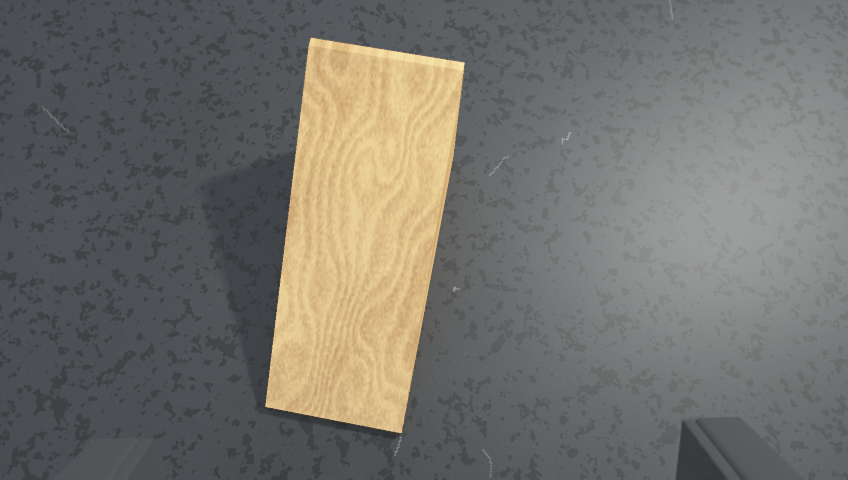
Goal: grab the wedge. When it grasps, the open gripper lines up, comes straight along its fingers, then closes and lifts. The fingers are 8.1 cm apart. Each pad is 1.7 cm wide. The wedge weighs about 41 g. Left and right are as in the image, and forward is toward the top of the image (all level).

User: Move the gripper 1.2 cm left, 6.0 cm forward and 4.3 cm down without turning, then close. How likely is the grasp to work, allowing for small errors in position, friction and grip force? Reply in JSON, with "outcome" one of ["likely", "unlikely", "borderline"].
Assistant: {"outcome": "likely"}

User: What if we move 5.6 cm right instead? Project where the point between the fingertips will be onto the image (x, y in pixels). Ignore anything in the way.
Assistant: (775, 474)

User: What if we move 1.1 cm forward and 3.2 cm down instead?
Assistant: (421, 412)

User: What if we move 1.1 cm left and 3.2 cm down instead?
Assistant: (367, 465)

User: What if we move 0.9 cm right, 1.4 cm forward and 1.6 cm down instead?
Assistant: (468, 388)
